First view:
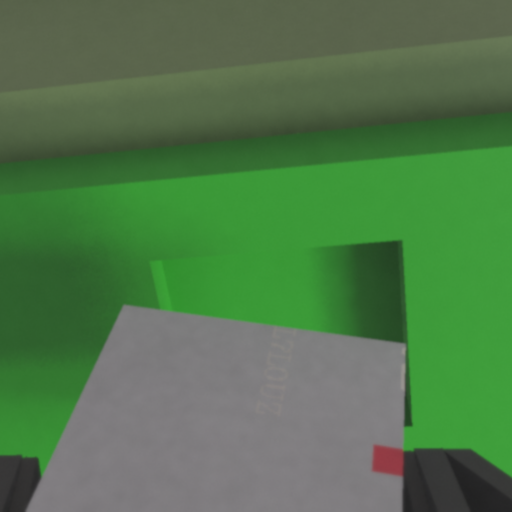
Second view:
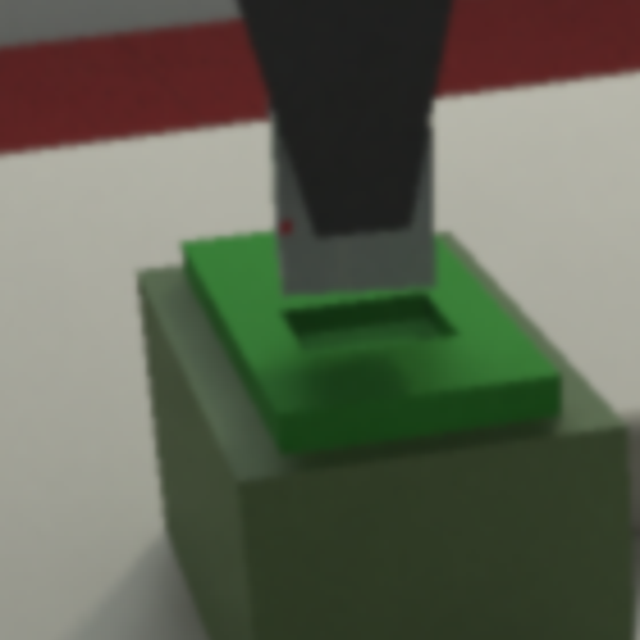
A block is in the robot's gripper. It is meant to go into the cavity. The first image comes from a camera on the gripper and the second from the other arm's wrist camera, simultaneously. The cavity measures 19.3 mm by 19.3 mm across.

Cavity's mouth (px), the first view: [287, 347]
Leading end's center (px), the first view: [258, 423]
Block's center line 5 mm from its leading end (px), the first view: [245, 483]
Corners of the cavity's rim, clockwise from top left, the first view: [149, 261], [402, 239], [412, 426], [189, 439]
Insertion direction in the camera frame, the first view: [0.06, -0.46, 0.89]
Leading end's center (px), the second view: [353, 259]
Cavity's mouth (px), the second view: [367, 323]
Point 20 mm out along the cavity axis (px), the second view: [355, 169]
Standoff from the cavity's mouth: 9.1 mm
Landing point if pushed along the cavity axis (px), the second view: [359, 329]
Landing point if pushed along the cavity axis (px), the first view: [260, 335]
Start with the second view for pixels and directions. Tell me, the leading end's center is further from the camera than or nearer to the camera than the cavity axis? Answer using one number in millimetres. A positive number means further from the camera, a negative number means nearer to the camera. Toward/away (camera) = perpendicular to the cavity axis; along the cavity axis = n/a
-2.2
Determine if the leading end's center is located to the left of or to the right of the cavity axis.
Left
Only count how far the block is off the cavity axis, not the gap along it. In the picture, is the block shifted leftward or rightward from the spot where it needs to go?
It's shifted leftward.
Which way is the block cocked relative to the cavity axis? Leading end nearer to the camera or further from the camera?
Further
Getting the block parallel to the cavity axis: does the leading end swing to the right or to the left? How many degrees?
Right, 2.3°
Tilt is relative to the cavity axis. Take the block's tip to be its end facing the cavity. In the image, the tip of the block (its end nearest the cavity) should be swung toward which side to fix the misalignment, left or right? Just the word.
right
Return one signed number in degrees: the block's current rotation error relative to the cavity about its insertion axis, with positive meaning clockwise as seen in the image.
7.9
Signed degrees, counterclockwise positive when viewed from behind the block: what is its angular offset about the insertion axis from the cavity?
-7.9
